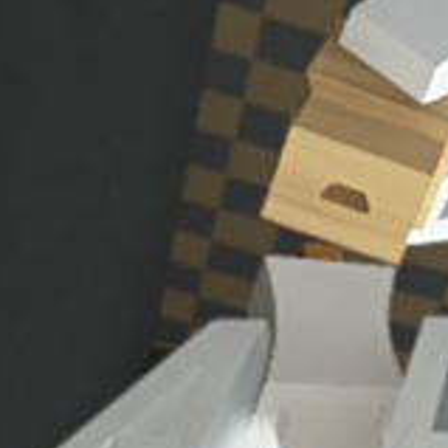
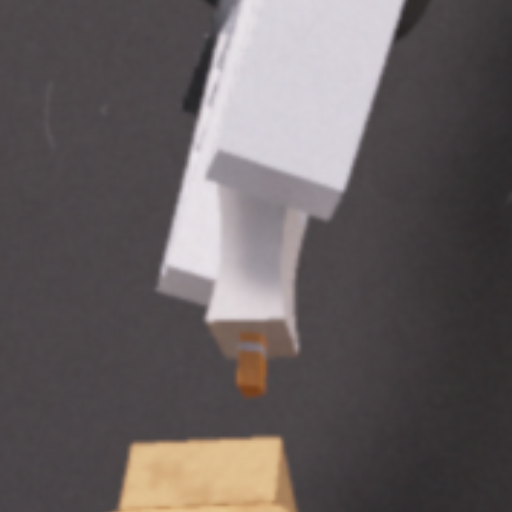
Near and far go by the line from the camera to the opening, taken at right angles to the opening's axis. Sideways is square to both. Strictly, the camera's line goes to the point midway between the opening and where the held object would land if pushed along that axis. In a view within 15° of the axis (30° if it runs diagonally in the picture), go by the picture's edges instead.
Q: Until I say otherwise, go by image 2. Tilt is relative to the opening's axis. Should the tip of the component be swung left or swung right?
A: It should be swung left.

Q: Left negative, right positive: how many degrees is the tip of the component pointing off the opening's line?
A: 4°

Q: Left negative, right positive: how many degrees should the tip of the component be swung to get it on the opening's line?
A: -4°

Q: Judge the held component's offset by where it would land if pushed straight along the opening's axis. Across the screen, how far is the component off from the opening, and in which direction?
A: 1.8 mm to the right

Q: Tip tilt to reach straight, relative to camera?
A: 19° toward the camera.
